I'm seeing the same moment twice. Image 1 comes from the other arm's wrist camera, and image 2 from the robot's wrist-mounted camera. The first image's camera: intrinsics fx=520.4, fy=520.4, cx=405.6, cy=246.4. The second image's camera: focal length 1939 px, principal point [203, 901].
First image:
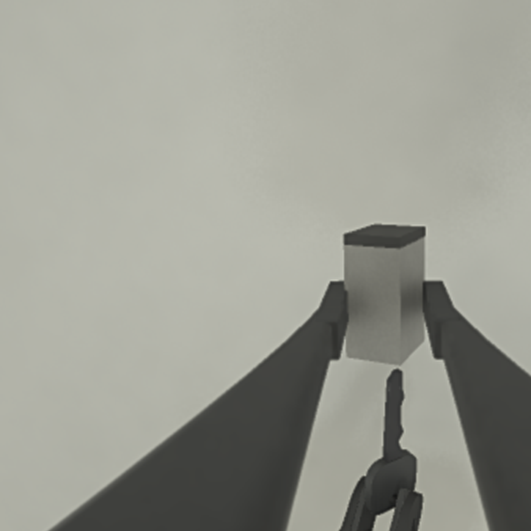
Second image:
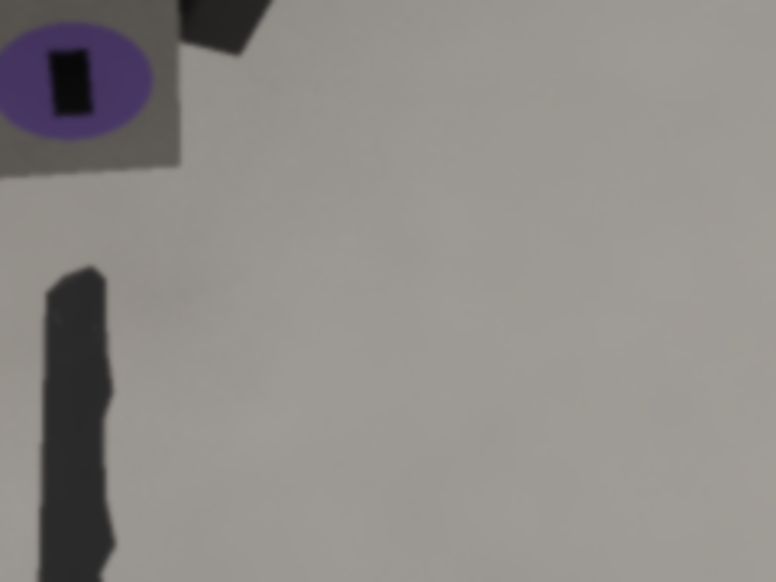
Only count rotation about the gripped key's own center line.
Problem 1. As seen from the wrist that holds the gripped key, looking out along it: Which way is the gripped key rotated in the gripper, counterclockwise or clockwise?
counterclockwise
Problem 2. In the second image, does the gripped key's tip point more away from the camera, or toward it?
away
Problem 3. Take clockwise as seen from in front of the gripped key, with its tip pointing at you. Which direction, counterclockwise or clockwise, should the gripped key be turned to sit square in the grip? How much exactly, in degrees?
counterclockwise, 31°
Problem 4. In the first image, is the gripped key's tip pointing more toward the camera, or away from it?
toward
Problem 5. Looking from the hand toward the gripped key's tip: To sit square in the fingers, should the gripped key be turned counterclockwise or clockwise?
clockwise
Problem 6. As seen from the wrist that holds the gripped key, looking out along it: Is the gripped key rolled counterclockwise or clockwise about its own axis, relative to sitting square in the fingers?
counterclockwise
